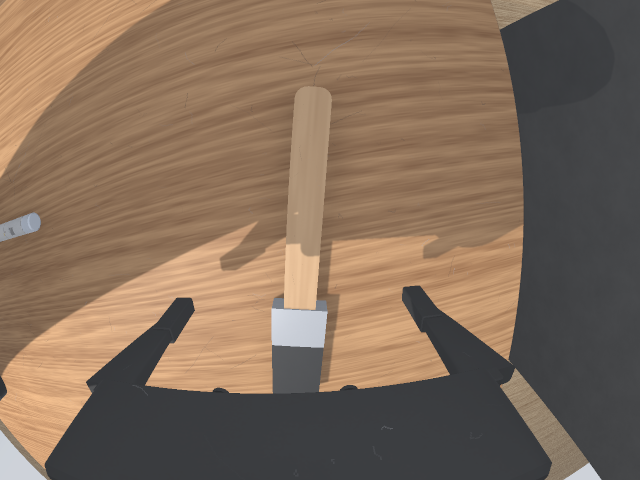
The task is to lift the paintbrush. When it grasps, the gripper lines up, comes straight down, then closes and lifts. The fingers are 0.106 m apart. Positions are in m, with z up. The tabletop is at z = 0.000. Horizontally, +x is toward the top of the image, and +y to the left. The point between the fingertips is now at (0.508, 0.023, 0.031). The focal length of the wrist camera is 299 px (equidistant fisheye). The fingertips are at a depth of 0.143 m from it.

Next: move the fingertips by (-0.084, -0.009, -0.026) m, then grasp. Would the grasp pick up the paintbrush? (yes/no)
yes
